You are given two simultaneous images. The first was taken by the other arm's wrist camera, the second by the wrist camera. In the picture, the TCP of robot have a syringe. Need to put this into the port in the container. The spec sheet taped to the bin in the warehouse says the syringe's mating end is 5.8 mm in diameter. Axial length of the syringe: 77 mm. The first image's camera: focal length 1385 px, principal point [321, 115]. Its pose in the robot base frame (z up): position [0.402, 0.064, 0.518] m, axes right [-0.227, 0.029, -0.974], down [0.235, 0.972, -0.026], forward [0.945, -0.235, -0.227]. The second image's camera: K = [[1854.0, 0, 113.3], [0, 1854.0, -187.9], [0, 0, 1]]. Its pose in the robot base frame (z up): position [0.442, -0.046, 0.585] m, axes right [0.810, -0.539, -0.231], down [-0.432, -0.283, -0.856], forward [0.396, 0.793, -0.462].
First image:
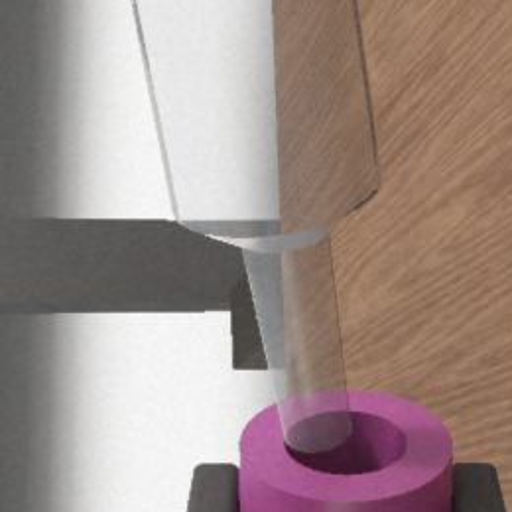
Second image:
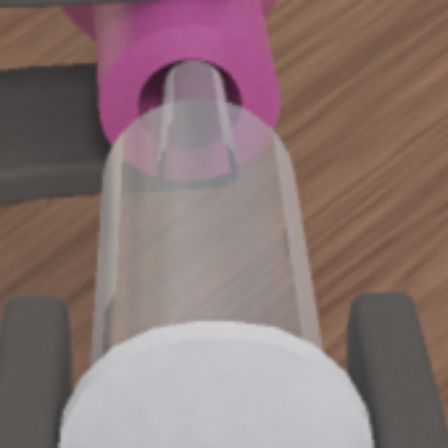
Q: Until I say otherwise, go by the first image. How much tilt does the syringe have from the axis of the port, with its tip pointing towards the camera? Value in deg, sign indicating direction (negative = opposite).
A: -3

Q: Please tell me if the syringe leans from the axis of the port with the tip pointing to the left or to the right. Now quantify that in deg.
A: right, 8°

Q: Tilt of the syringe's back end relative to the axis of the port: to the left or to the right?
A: left

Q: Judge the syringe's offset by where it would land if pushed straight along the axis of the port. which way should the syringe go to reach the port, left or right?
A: right

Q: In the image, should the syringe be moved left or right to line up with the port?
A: Right

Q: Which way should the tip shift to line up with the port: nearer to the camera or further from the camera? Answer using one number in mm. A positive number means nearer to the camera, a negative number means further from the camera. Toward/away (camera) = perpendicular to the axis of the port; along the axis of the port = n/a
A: 0

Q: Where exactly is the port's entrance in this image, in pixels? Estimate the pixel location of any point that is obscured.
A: [345, 441]

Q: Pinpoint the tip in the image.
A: [318, 432]

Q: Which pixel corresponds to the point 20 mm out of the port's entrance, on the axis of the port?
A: [347, 164]

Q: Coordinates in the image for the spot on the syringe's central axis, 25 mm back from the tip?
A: [260, 90]

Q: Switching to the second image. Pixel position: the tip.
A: [193, 87]

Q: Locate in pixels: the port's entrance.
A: [189, 104]

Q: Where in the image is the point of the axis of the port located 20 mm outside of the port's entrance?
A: [209, 253]

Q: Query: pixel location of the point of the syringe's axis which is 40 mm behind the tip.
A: [206, 352]

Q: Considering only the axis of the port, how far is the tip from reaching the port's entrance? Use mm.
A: 1 mm

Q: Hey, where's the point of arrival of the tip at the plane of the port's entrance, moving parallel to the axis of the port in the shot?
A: [193, 84]

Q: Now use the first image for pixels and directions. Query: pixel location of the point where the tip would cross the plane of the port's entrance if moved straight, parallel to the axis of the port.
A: [318, 439]

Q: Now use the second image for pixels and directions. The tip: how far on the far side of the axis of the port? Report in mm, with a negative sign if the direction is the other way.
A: -2
